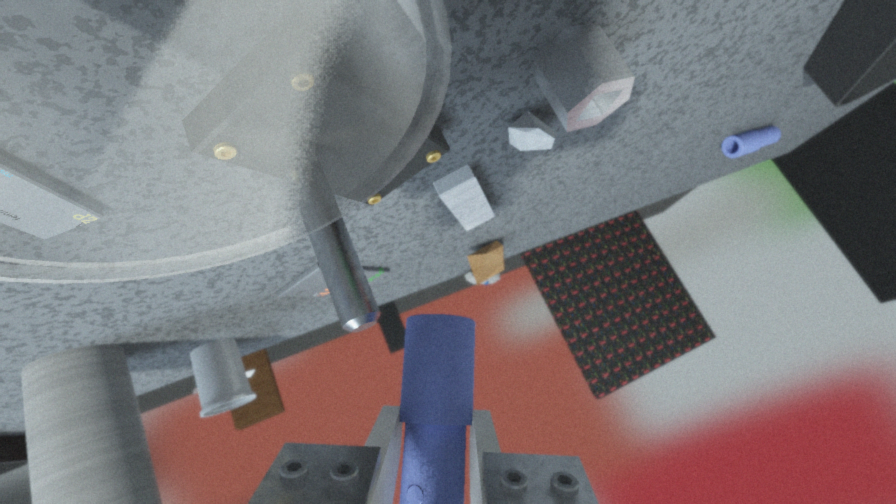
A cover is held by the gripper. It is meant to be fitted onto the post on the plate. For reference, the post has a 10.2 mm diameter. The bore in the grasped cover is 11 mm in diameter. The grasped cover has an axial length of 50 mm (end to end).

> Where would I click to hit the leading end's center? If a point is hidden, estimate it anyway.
(440, 320)

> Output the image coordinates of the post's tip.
(364, 327)

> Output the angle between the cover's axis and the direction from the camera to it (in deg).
80

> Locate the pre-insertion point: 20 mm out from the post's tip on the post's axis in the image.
(393, 403)

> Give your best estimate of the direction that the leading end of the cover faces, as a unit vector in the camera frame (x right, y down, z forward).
[0.04, -0.95, 0.32]

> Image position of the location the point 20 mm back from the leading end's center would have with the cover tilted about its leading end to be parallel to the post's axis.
(473, 395)

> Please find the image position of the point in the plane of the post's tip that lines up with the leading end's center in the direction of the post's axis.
(431, 298)

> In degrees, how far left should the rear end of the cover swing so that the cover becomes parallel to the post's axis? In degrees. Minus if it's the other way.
-26

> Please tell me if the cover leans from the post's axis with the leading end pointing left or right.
right
